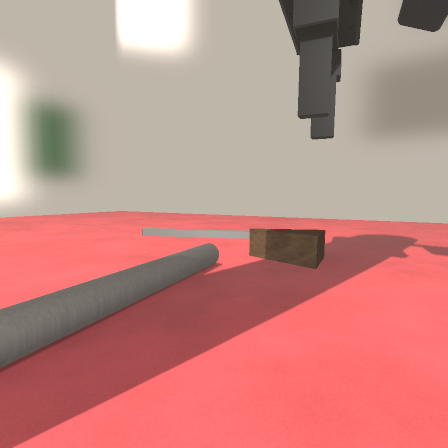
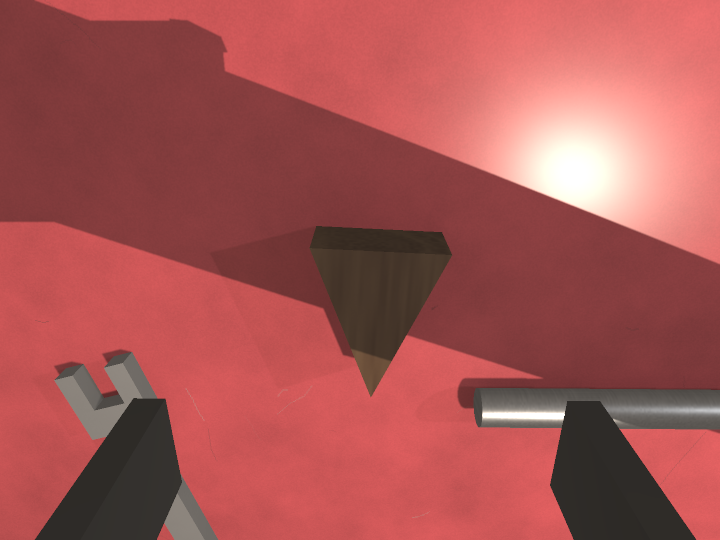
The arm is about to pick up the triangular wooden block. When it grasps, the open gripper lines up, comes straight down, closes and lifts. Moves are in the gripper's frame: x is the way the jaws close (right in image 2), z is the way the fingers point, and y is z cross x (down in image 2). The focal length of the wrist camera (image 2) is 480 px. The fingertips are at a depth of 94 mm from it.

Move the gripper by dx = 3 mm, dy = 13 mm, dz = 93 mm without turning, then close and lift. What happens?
It's held firmly, and lifts cleanly.

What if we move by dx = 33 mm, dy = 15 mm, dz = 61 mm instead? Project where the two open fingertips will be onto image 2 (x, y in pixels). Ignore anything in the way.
(351, 339) and (581, 340)

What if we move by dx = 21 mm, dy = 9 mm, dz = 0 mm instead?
(285, 471) and (652, 474)

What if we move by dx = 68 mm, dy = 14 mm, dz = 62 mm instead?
(462, 336) and (692, 337)

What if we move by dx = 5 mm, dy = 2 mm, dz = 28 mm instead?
(239, 365) and (535, 366)

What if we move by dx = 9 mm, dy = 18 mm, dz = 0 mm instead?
(231, 504) and (584, 507)

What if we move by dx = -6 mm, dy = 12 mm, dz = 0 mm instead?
(158, 483) and (518, 486)

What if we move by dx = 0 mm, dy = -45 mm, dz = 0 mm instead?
(133, 213) and (601, 213)
